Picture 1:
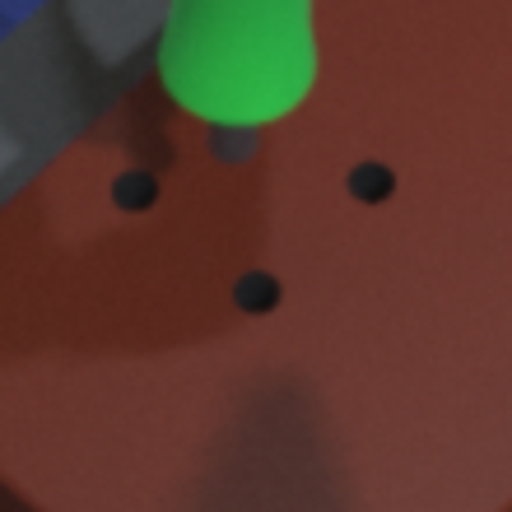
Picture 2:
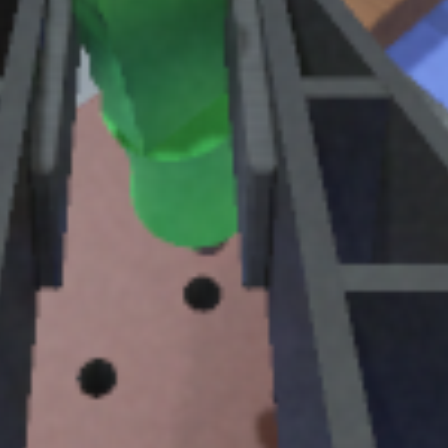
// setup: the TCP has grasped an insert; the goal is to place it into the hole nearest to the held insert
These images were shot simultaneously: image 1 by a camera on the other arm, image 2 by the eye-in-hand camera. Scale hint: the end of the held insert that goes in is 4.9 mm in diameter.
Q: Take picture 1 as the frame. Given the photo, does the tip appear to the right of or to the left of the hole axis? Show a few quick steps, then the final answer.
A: Tip at (232, 143), hole at (257, 292)
Gap along the axis ≈ 24.0 mm
Pushed straight in, it lands at (238, 258)
Its miss has a component of 17.4 px to the left
Scale that way ≈ 9.79 px/mm
Offset = 17.4 / 9.79 = 1.8 mm
So: Left
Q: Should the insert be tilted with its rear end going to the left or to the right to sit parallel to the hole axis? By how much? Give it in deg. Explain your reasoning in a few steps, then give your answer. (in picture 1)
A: Tip at (232, 143)
20 mm back along its center line: (239, 16)
If it were straight, that would be at (226, 32)
The difference has a component of 14.3 px to the right
At about 11.37 px/mm, that's 14.3 / 11.37 = 1.3 mm
Its rear end leans asin(1.3 / 20) = 4° that way, so its tip points to the left
So: Left, 4°
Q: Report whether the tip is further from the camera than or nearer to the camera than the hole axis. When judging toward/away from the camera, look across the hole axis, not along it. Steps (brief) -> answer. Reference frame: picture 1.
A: Picture 1: tip at (232, 143), hole at (257, 292)
Picture 2: tip at (208, 236), hole at (202, 294)
Let g be the gap along the axis, d the offset away from picture 1's camera, and s the offset to the right in picture 1
s ≈ -1.8 mm
In picture 1 it looks 14.2 mm out along the axis: 0.44 g + 0.9 d + 0.01 s = 14.2
In picture 2 it looks 6.3 mm out along the axis: 0.42 g - 0.9 d + 0.13 s = 6.3
Solving: g = 24.1 mm, d = 4.0 mm
So: Further
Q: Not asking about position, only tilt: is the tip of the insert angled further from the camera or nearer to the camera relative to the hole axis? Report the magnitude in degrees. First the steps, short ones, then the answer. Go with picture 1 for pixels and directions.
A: Tip at (232, 143)
20 mm back along its center line: (239, 16)
If it were straight, that would be at (226, 32)
The difference has a component of 15.5 px further from the camera
At about 9.74 px/mm, that's 15.5 / 9.74 = 1.6 mm
Its rear end leans asin(1.6 / 20) = 5° that way, so its tip points nearer to the camera
So: Nearer, 5°
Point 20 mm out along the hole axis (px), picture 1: (253, 200)
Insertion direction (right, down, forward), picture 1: [-0.01, 0.41, 0.91]
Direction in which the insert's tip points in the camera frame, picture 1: [-0.06, 0.49, 0.87]
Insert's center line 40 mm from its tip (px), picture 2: (164, 59)
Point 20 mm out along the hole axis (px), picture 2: (196, 220)
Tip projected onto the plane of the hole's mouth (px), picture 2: (213, 324)
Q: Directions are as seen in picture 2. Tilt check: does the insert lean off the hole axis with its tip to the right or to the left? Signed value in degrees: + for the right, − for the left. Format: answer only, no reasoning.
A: 4
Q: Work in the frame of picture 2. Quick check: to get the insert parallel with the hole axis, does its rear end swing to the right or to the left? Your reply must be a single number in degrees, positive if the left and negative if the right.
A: -4
